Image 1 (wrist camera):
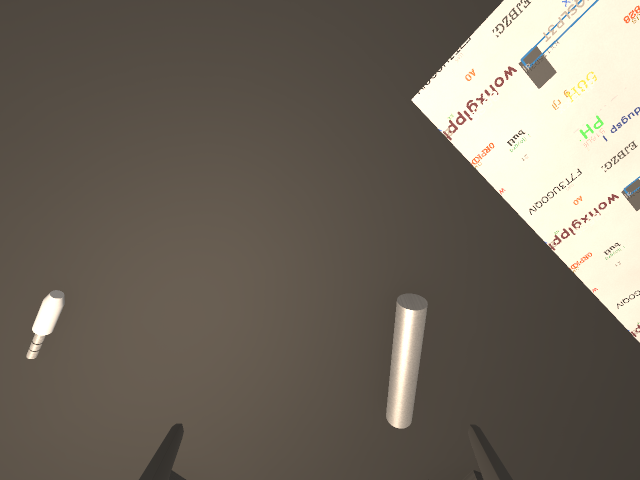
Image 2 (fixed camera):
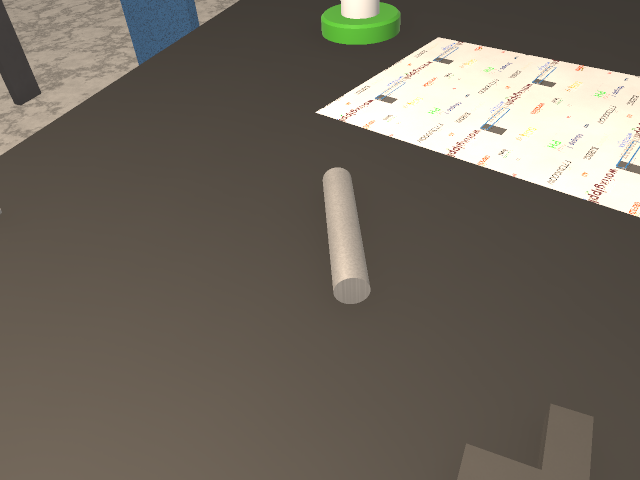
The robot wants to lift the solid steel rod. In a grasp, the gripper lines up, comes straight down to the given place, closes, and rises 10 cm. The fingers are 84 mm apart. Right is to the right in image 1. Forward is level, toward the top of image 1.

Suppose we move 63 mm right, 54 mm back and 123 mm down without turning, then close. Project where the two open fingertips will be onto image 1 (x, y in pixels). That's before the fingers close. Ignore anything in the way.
(355, 321) and (480, 321)

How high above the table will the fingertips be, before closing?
7 mm

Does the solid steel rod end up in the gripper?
Yes
